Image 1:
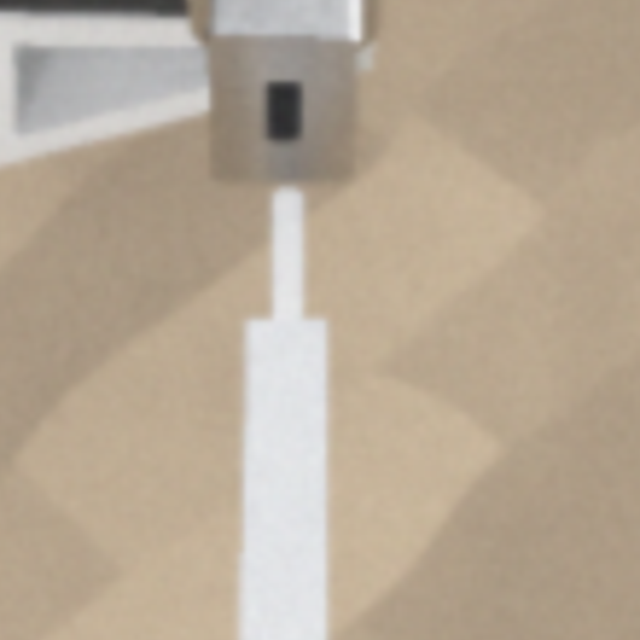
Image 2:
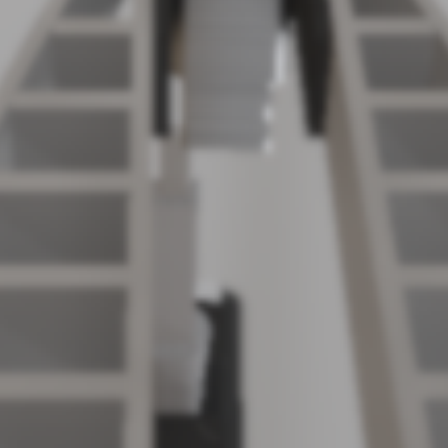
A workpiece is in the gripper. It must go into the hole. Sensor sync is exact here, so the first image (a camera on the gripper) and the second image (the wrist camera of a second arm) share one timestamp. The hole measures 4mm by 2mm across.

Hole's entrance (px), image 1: (282, 111)
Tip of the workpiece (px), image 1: (288, 214)
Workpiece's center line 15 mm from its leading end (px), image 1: (286, 426)
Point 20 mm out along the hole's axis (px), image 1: (279, 400)
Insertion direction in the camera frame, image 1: [0.01, -0.83, 0.55]
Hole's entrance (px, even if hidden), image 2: (225, 123)
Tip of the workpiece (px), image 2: (175, 129)
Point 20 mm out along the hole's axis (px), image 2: (220, 240)
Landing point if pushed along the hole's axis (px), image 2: (175, 119)
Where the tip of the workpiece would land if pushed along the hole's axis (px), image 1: (288, 194)
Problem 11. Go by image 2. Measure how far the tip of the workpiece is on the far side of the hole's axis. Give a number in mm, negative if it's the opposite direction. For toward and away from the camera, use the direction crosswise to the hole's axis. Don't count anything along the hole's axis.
0
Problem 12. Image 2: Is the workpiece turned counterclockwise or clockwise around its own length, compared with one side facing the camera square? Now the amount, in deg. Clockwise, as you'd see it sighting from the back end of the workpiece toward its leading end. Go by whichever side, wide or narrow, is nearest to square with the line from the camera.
Can't tell exactly from this view: probably between 28° clockwise and 13° counterclockwise. A closer look or another angle would help.
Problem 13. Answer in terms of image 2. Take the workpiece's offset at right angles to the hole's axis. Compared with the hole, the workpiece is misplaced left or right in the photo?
Left
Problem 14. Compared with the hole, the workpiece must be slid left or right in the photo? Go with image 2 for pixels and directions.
Right
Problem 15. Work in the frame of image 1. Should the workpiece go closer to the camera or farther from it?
Closer
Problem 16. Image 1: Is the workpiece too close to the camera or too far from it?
Too far
